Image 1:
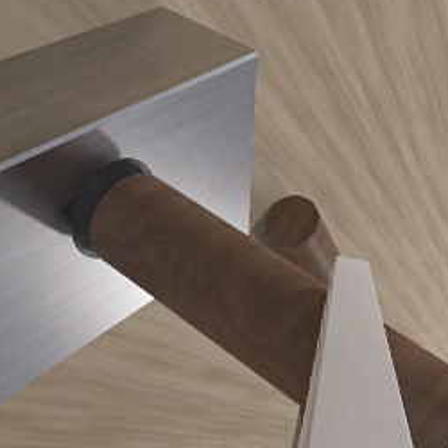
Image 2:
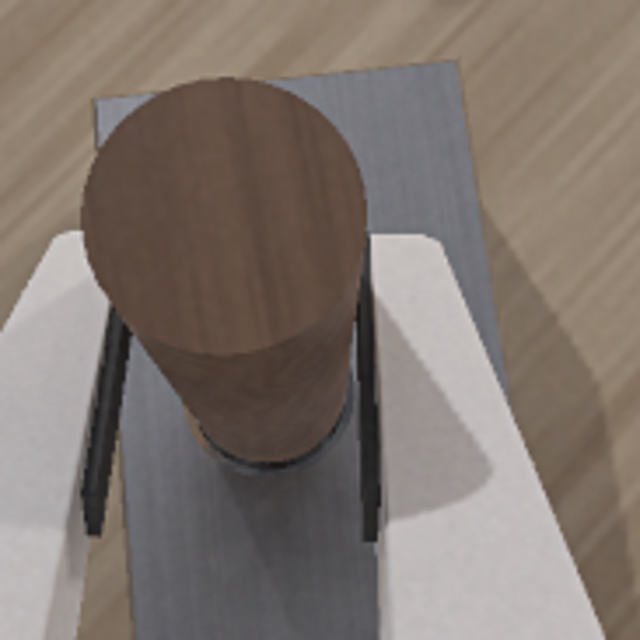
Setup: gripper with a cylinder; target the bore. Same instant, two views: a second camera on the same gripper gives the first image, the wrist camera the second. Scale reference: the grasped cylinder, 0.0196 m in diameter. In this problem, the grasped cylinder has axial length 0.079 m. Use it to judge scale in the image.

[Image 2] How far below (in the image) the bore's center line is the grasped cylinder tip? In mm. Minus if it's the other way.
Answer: 0
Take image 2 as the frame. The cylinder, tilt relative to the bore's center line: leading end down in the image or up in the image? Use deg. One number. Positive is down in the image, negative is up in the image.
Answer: -4
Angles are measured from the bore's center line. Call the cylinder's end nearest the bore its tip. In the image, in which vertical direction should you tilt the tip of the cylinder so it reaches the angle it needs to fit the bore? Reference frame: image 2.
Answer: Down
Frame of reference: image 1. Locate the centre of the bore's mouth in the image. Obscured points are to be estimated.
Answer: (115, 209)
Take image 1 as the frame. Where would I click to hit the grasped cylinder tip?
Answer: (131, 219)
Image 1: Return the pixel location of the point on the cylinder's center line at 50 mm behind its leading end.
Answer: (324, 352)
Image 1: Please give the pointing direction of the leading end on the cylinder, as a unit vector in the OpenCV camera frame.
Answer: [-0.77, -0.52, 0.37]
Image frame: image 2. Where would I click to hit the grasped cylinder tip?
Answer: (267, 382)
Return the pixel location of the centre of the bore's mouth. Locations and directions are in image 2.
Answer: (268, 390)
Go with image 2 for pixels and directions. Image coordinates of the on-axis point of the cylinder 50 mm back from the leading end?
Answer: (245, 299)
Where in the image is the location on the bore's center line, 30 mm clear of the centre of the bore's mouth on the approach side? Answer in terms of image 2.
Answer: (260, 331)
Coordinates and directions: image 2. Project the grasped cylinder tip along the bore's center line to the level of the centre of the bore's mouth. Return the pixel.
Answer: (268, 390)
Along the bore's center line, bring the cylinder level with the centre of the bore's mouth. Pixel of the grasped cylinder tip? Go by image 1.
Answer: (115, 209)
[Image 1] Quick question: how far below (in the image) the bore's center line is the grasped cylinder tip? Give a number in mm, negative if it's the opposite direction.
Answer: 0
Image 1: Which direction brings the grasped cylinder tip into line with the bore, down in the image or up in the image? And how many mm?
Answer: 0 mm
